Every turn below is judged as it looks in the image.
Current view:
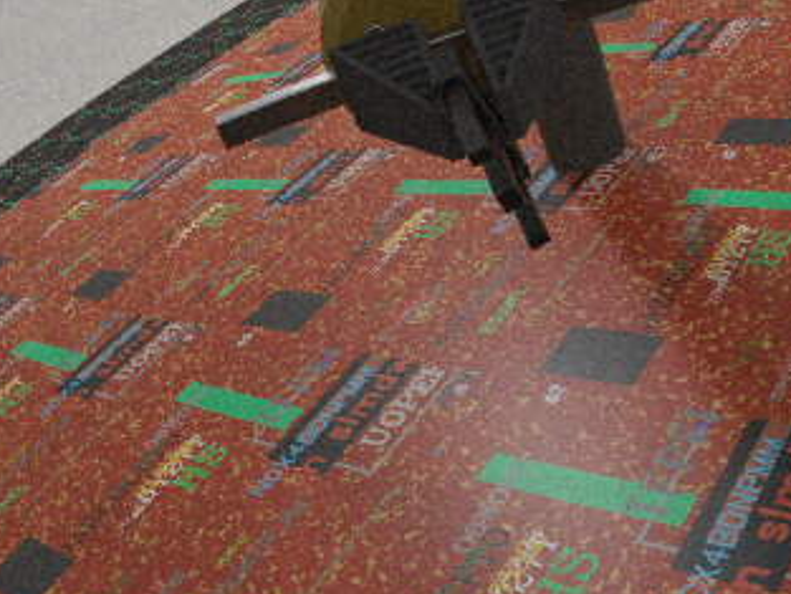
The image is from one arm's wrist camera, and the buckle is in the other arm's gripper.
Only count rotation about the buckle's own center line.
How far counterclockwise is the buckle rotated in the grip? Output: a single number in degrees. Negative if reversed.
14
